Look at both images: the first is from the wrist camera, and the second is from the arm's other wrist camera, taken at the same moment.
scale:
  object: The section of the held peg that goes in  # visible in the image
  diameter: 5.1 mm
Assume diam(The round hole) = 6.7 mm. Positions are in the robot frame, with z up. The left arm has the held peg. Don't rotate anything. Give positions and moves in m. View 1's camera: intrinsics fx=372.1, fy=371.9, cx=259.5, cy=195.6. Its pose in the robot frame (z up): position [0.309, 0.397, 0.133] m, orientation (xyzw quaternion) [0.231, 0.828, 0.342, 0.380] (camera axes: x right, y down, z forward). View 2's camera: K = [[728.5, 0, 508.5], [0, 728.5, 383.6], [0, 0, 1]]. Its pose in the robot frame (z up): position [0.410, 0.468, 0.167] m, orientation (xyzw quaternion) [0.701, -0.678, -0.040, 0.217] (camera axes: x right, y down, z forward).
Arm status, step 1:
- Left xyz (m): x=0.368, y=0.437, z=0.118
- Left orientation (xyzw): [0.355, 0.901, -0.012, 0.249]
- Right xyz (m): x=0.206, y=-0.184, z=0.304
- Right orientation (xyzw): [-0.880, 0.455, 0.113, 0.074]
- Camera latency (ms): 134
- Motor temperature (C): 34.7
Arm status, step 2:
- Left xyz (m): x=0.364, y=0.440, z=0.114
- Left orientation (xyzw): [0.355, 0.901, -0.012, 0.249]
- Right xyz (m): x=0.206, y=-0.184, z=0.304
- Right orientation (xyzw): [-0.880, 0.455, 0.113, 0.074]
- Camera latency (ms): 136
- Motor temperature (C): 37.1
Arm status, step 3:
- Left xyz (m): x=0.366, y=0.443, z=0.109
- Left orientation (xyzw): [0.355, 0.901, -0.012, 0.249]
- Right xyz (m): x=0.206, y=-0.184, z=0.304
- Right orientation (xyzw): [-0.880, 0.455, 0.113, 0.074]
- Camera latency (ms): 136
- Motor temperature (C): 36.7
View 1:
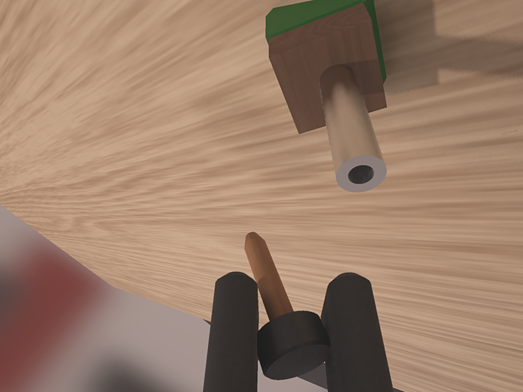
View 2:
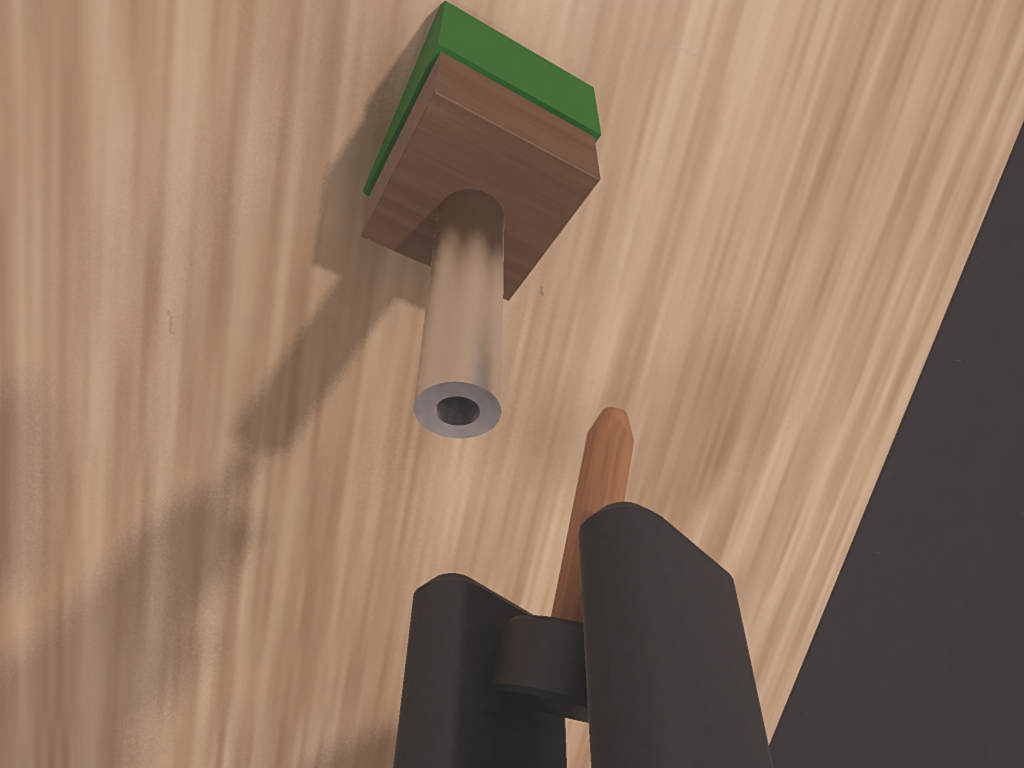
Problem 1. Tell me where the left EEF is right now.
x=0.366, y=0.443, z=0.109

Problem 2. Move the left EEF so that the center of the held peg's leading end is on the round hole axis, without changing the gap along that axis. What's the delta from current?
x=-0.020, y=0.015, z=-0.013

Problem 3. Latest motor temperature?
36.7 C
